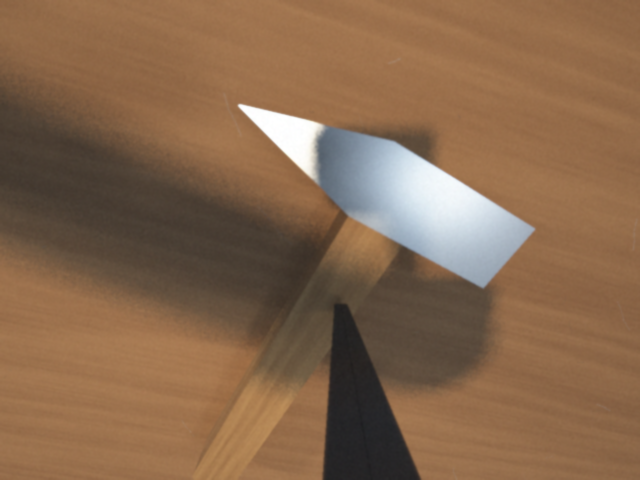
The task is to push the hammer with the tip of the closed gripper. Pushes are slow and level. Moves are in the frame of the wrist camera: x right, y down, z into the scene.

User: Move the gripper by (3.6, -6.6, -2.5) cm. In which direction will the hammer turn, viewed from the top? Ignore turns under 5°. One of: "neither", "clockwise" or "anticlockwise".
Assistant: neither

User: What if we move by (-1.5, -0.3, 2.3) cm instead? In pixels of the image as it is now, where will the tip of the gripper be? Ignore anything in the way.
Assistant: (311, 293)

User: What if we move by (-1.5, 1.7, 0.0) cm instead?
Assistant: (309, 344)
